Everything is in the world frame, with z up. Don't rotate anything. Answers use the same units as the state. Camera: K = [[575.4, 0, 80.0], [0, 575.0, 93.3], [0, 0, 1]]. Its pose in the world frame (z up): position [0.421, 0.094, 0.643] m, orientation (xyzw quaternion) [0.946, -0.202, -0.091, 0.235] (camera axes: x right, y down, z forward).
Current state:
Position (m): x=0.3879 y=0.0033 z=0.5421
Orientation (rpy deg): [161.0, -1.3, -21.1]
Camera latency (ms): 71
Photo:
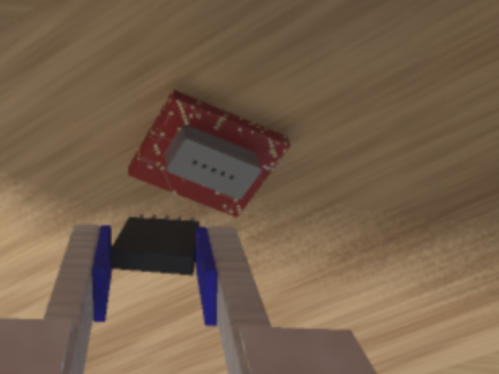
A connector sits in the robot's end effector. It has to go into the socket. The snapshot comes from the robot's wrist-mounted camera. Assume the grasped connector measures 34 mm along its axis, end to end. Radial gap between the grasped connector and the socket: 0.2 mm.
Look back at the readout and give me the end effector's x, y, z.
x=0.3879 y=0.0033 z=0.5421
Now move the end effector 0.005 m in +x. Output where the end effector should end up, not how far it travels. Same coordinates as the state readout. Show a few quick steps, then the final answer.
Now at x=0.3879 y=0.0033 z=0.5421
Move by x=0.0050 y=0.0000 z=0.0000
x: 0.3879 + 0.0050 = 0.3929
y: 0.0033 + 0.0000 = 0.0033
z: 0.5421 + 0.0000 = 0.5421
So: x=0.3929 y=0.0033 z=0.5421
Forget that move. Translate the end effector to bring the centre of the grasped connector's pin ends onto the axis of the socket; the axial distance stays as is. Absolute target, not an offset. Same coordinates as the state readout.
x=0.4003 y=-0.0130 z=0.5421
